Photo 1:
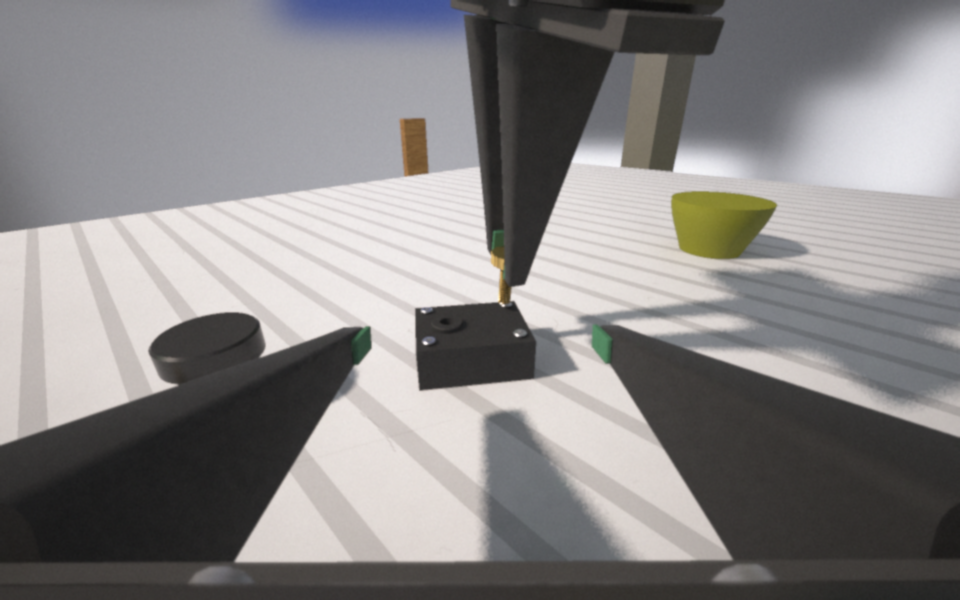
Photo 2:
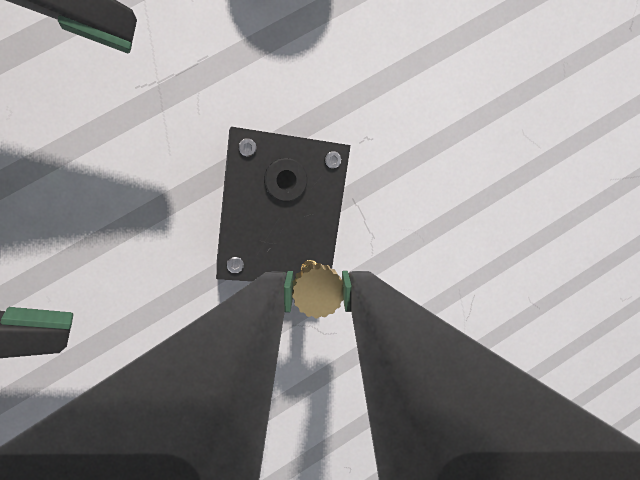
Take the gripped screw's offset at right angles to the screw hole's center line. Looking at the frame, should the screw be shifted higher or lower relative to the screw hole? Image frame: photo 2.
Higher
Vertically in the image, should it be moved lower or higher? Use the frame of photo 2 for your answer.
Higher
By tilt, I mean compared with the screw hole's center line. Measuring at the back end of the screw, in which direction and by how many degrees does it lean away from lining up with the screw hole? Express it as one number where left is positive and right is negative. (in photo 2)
+7°
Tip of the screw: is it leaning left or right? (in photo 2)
Right.
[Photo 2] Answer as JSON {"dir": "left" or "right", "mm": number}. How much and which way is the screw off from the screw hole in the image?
{"dir": "right", "mm": 7.0}
